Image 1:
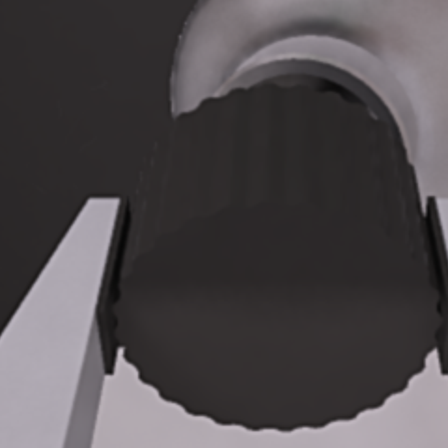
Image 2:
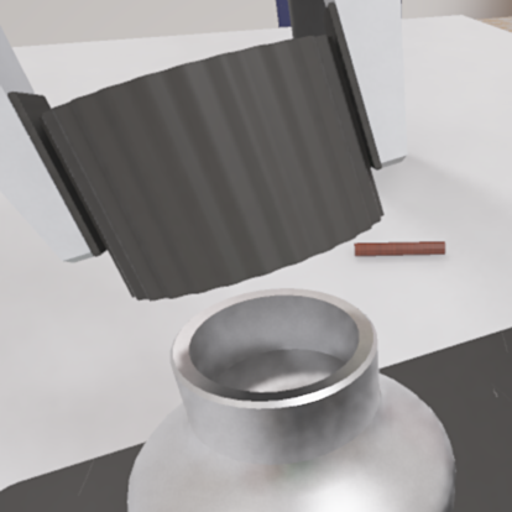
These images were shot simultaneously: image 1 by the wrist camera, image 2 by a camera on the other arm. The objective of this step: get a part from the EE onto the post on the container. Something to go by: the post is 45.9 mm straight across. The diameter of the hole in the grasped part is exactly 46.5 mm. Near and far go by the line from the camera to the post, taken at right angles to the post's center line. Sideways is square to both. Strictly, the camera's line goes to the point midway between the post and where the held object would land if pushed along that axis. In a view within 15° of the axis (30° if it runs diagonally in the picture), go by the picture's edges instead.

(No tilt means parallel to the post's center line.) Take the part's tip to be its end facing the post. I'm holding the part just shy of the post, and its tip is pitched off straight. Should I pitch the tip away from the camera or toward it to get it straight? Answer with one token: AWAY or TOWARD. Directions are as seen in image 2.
AWAY
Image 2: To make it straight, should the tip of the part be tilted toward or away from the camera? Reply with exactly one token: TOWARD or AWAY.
AWAY
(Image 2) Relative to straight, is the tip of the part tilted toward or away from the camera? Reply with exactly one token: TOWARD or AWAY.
TOWARD
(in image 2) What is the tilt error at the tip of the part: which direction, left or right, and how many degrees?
Right, 12°
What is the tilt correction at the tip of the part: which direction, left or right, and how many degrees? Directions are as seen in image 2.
Left, 12°
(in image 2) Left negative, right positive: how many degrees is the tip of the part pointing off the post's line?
12°
